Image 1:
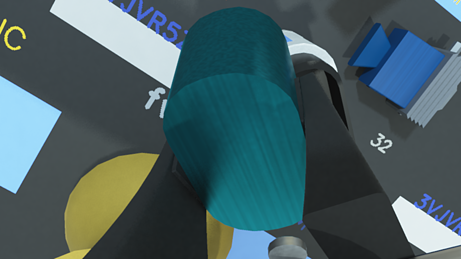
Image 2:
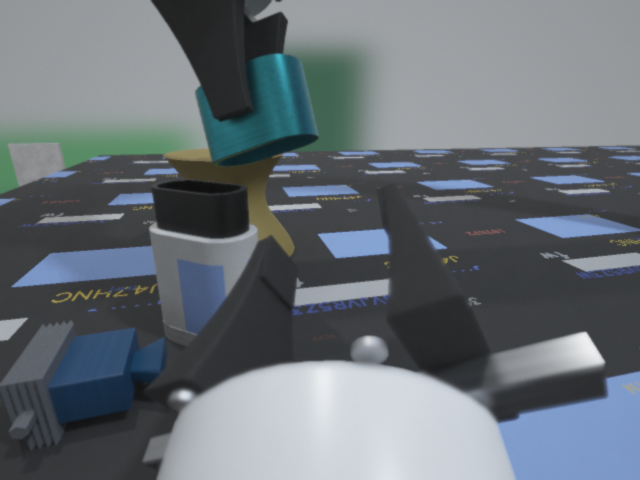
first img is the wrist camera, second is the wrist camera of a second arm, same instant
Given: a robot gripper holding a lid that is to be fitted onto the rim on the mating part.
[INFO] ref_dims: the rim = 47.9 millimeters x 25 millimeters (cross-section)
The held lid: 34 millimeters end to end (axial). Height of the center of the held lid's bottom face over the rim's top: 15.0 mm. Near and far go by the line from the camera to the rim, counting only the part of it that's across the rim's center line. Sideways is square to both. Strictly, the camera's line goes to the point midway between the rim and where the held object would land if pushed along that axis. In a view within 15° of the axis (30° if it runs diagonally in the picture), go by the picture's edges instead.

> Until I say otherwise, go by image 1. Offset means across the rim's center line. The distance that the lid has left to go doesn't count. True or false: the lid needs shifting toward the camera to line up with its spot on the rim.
False
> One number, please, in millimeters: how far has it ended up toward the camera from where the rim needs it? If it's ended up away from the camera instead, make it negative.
+28 mm
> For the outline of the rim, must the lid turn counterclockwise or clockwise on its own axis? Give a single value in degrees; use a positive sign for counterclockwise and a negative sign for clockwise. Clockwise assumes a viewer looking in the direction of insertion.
-1
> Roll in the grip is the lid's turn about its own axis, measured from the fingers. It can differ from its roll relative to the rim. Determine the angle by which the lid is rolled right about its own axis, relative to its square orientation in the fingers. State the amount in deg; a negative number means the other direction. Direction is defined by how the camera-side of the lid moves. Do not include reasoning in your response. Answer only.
+11
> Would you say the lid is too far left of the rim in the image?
Yes
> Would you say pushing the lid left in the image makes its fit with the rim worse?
Yes
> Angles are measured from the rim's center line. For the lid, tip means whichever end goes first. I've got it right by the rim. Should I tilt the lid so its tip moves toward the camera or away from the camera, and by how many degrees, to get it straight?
Tip away from the camera, 17°
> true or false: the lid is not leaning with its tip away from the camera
true
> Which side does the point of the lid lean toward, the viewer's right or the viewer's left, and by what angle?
The viewer's right, 12°
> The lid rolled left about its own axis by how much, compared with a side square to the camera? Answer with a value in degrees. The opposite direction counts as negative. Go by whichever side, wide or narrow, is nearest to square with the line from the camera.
+17
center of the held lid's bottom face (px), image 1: (247, 89)
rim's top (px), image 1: (316, 125)
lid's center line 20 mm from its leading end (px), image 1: (246, 129)
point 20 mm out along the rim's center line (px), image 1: (330, 144)
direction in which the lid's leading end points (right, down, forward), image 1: [0.03, -0.65, 0.76]
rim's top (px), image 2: (198, 186)
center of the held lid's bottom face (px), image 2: (265, 152)
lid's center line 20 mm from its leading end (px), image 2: (255, 110)
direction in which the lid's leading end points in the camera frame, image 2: [0.23, 0.97, 0.06]
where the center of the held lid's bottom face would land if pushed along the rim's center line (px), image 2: (266, 183)
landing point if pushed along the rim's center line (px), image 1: (244, 79)
